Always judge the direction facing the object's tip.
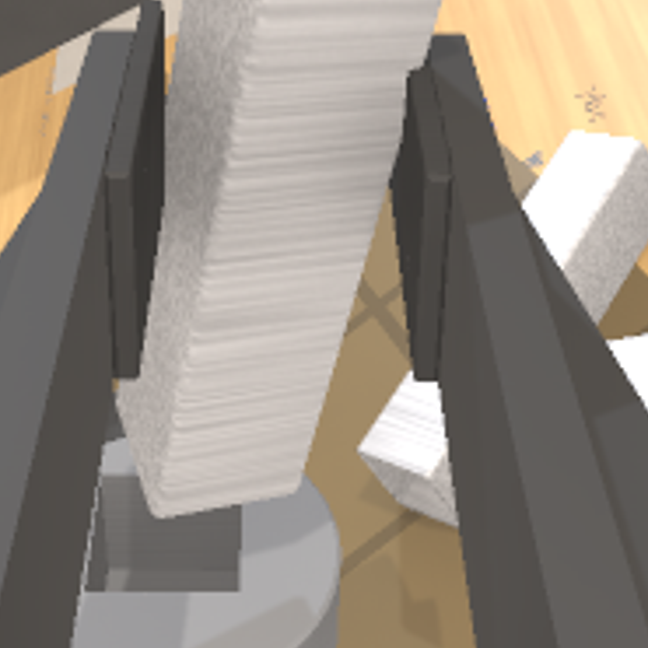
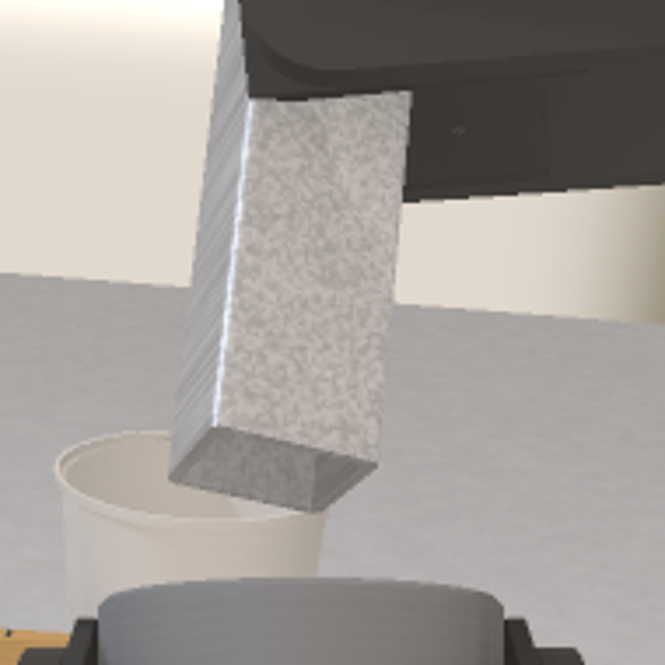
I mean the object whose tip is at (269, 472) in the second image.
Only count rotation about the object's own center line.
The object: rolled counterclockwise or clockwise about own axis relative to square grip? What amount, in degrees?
Clockwise, 20°
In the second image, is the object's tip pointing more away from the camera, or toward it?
Toward
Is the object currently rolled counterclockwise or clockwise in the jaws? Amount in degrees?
Clockwise, 20°
